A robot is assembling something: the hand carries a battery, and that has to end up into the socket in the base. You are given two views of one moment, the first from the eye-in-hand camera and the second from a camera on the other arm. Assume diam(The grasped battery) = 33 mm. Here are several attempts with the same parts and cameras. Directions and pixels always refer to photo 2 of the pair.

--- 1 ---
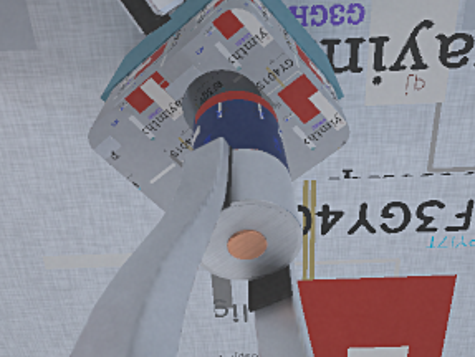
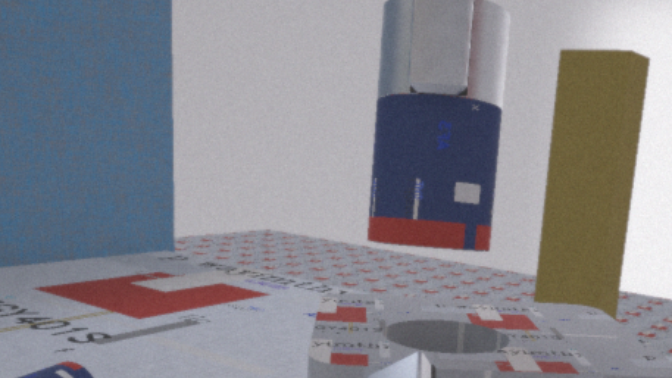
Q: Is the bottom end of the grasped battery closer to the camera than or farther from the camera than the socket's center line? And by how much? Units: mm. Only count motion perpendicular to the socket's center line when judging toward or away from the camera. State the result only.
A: 0.8 mm farther
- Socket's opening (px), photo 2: [446, 335]

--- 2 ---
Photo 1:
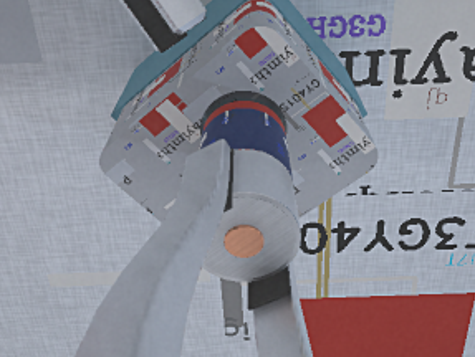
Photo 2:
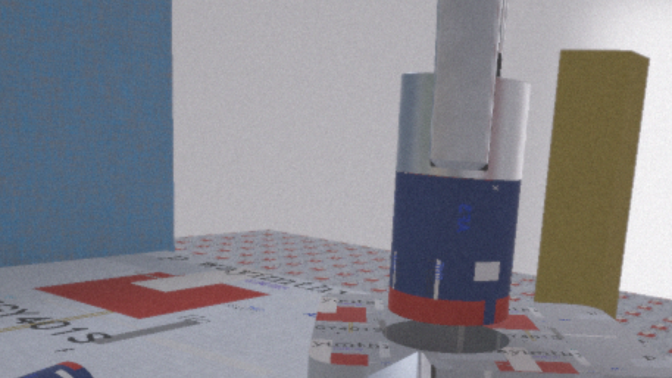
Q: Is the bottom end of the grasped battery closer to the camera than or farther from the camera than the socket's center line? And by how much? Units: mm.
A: 0.0 mm
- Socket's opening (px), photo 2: [446, 335]

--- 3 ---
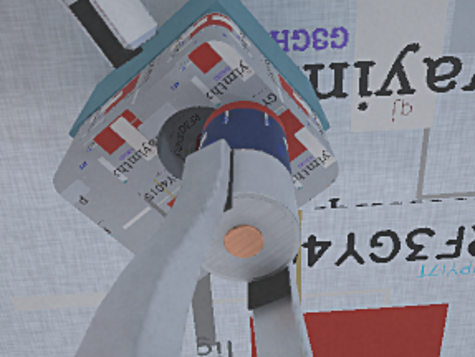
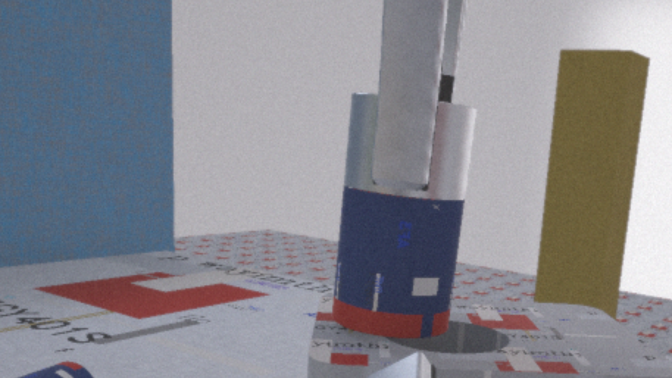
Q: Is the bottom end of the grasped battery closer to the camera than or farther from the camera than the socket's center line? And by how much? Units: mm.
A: 6.7 mm farther
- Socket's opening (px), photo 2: [446, 335]
